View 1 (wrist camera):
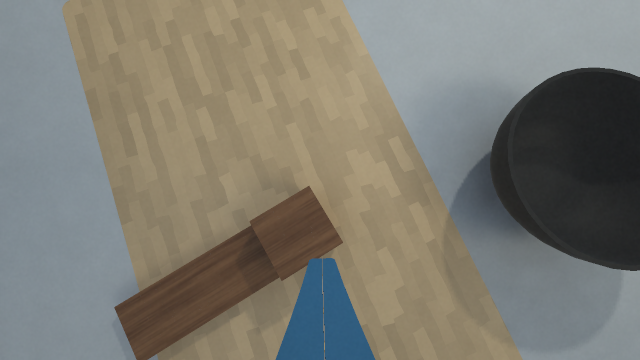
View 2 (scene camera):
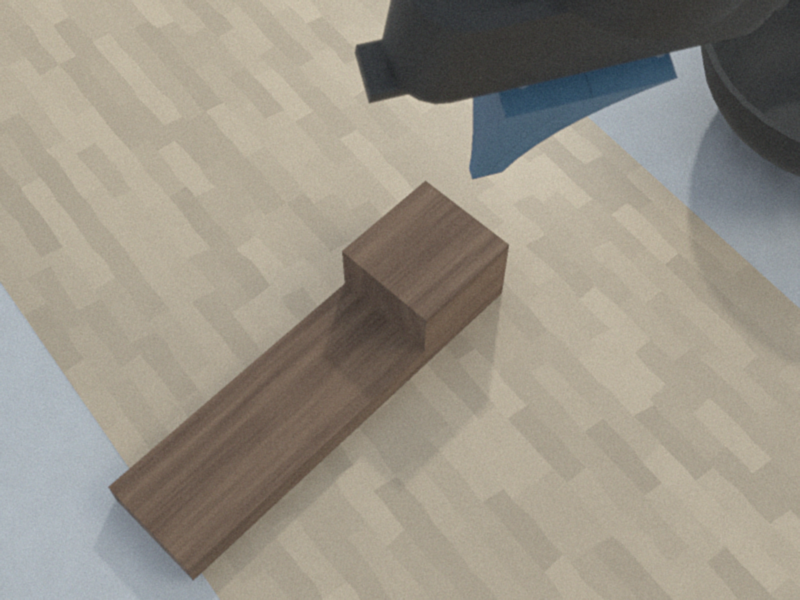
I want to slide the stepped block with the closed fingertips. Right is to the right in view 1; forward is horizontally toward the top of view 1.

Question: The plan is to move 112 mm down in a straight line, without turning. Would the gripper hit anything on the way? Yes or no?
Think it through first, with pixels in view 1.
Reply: Path of the gripper's tip: [322, 261] to [321, 238]
Height above the table: 89 mm to -23 mm
After 54 mm, a finger hits the stepped block at [321, 248].
Answer: Yes
